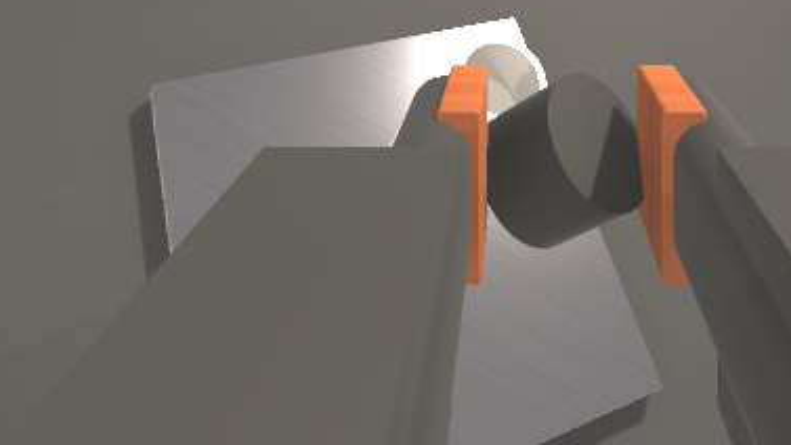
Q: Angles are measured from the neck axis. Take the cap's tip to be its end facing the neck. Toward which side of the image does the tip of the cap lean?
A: Left
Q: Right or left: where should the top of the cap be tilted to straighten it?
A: left
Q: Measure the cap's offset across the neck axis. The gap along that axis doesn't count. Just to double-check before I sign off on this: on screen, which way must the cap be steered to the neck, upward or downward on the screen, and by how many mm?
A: Upward, 23.4 mm
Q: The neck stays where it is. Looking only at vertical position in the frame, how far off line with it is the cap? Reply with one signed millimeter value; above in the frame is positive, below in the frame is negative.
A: -23.4 mm
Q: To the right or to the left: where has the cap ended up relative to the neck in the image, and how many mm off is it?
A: To the right, 1.9 mm
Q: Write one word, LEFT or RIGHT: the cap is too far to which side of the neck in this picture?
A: RIGHT
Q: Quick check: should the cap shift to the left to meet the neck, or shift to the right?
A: It should shift to the left.
